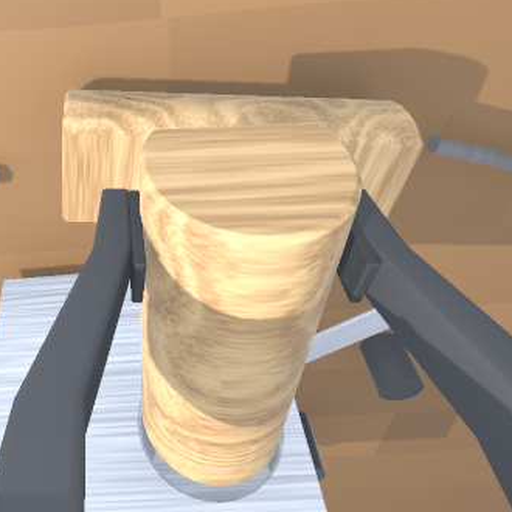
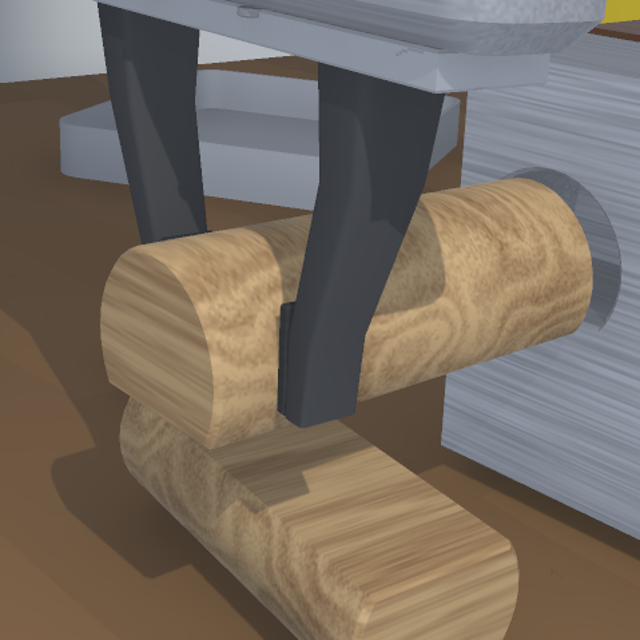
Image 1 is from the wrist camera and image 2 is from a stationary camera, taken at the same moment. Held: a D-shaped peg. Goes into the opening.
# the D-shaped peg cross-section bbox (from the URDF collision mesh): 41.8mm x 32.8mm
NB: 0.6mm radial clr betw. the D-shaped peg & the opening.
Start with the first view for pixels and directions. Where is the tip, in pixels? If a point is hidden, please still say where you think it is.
(209, 411)
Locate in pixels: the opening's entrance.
(208, 420)
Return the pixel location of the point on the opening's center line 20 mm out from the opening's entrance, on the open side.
(207, 387)
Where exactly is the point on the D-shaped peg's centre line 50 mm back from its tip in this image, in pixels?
(223, 316)
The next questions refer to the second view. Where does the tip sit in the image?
(527, 263)
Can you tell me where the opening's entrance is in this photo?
(543, 258)
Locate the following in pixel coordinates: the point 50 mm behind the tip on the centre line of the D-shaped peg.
(369, 303)
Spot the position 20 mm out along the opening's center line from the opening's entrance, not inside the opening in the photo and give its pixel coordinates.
(491, 275)
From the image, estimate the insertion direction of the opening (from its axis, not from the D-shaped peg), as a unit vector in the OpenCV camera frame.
[0.67, -0.19, 0.72]
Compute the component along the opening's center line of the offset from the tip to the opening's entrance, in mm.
6 mm
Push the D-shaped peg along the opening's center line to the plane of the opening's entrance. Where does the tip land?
(542, 258)
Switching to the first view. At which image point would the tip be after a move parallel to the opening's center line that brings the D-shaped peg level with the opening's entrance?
(209, 419)
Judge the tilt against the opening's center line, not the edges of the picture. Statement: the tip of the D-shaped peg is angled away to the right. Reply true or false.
false
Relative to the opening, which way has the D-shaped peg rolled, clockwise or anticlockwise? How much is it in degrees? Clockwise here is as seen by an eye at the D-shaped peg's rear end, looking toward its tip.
anticlockwise, 1°
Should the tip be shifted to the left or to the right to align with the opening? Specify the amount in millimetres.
0 mm
